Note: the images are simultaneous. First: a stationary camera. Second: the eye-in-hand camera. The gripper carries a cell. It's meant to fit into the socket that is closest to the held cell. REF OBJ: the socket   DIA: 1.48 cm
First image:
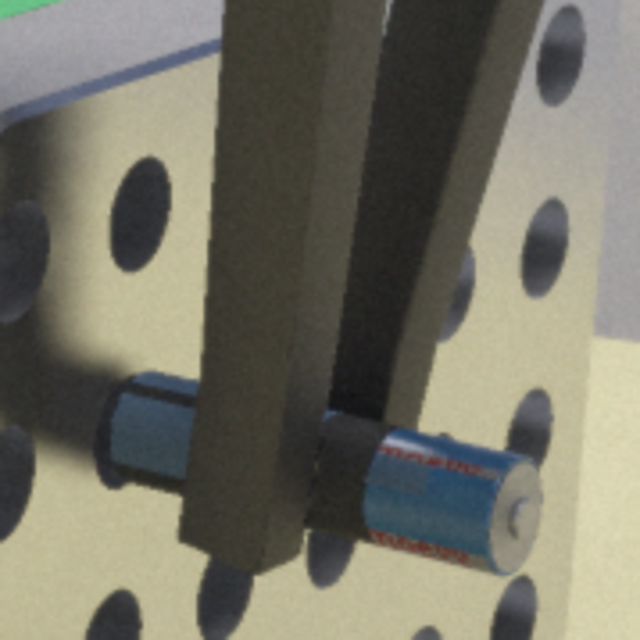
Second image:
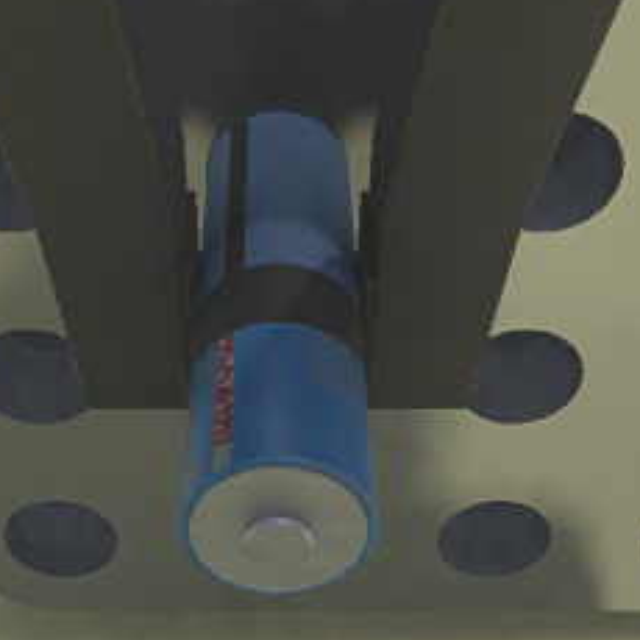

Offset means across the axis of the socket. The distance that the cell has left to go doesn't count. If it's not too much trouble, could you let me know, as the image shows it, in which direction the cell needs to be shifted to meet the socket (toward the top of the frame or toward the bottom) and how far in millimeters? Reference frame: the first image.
Toward the bottom of the frame, 1 mm
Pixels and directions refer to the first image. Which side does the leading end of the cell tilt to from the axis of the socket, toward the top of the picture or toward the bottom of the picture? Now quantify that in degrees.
Down, 2.1 degrees
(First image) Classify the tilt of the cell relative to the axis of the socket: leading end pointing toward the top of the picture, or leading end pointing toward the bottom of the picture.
Down
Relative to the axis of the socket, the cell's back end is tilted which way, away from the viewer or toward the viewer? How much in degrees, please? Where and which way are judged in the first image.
Toward, 0.8 degrees
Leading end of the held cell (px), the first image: [139, 426]
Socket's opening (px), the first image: [125, 432]
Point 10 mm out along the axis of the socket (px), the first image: [197, 452]
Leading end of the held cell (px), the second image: [278, 173]
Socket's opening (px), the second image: [277, 173]
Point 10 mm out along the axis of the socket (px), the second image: [277, 230]
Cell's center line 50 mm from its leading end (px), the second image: [278, 532]
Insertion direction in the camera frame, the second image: [0.00, -0.66, 0.75]
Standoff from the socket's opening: 2 mm
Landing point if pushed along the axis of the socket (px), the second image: [278, 163]
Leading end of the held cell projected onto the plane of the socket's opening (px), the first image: [126, 422]
